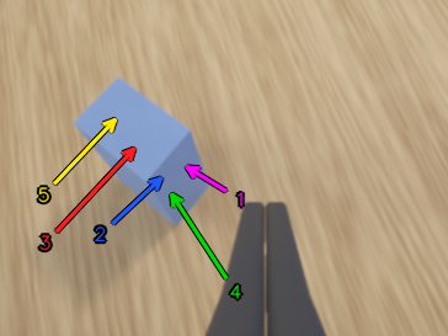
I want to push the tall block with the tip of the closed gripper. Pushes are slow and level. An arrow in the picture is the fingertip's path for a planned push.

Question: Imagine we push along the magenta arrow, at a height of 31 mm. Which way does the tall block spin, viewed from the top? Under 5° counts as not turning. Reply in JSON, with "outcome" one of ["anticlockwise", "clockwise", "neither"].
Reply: {"outcome": "anticlockwise"}
